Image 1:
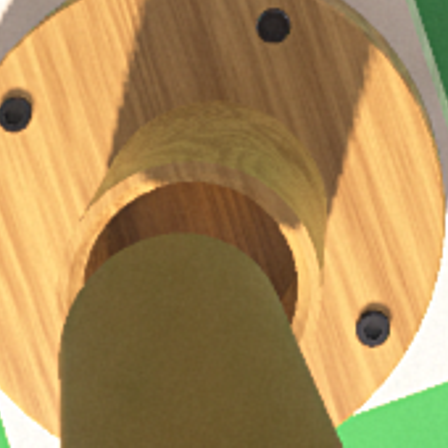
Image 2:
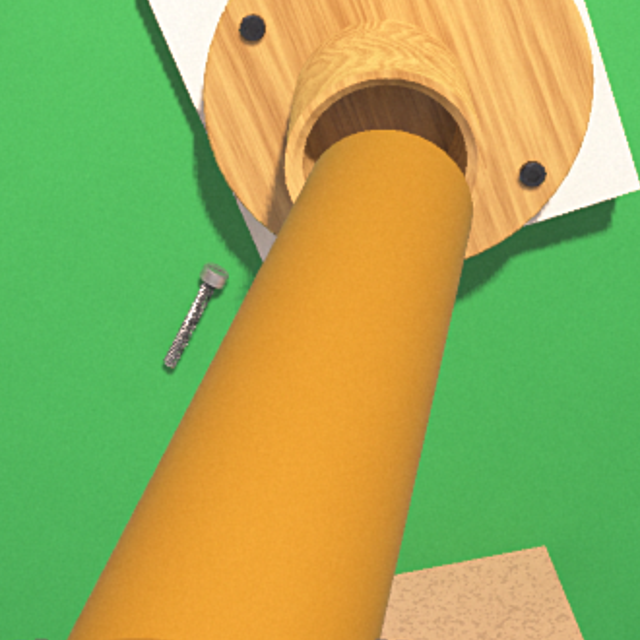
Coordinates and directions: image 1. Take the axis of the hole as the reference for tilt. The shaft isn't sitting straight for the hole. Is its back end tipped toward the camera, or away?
Toward
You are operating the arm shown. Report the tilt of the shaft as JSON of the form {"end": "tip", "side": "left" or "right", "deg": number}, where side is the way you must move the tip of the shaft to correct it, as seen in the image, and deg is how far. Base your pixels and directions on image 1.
{"end": "tip", "side": "right", "deg": 9}
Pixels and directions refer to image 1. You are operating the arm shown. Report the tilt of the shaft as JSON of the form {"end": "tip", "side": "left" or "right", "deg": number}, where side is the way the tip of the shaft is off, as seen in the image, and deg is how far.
{"end": "tip", "side": "left", "deg": 9}
